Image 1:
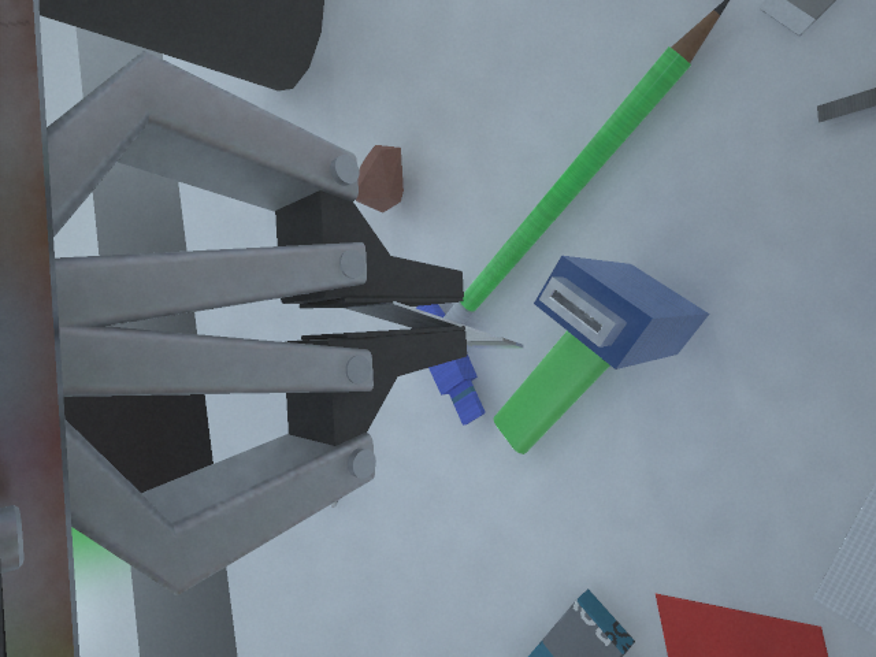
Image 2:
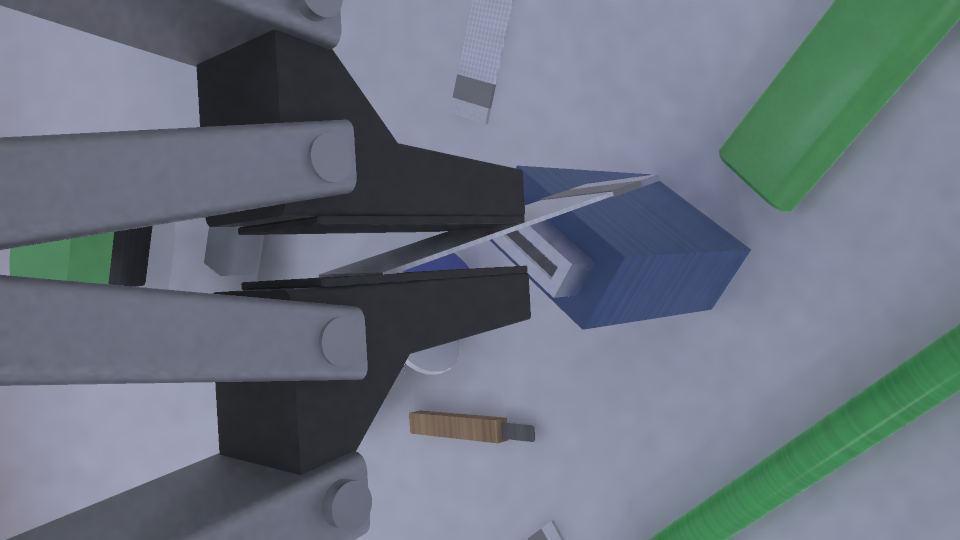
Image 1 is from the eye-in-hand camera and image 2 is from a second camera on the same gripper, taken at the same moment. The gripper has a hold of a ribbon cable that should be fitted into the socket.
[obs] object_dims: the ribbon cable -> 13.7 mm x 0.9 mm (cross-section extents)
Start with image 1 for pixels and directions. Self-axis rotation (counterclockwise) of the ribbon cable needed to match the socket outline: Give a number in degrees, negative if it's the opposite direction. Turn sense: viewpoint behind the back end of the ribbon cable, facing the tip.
-38
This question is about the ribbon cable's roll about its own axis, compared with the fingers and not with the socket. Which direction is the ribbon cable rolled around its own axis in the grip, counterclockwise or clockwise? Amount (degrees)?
1° clockwise
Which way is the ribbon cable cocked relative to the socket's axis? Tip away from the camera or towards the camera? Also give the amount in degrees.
6° away
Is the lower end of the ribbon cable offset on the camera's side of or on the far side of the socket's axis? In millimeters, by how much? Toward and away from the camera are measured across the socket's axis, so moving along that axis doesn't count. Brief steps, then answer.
Image 1: tip at [500, 346], socket at [575, 310]
Image 2: tip at [621, 182], socket at [524, 246]
Let g be the gap along the axis, d the offset away from image 1's camera, and s the offset downward in image 1
s ≈ 7.3 mm
In image 1 it looks 19.1 mm out along the axis: 0.48 g + 0.87 d - 0.06 s = 19.1
In image 2 it looks -14.3 mm out along the axis: 0.67 g - 0.74 d + 0.05 s = -14.3
Solving: g = 1.8 mm, d = 21.5 mm
Final answer: 21.5 mm to the far side
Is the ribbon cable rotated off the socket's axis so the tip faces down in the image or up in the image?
Down
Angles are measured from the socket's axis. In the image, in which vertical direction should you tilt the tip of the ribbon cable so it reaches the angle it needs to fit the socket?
Up
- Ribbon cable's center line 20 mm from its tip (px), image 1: [455, 332]
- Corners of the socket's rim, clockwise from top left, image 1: [554, 290], [601, 325], [596, 332], [550, 296]
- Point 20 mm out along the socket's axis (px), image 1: [526, 312]
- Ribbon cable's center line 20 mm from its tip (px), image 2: [524, 215]
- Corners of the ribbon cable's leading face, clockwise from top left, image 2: [585, 183], [658, 174], [659, 180], [587, 189]
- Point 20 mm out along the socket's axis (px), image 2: [434, 249]
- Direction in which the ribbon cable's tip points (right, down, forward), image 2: [0.74, -0.28, 0.62]
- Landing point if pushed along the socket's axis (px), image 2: [628, 182]
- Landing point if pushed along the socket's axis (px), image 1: [504, 346]
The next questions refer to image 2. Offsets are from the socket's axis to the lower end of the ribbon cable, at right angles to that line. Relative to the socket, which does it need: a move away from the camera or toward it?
away
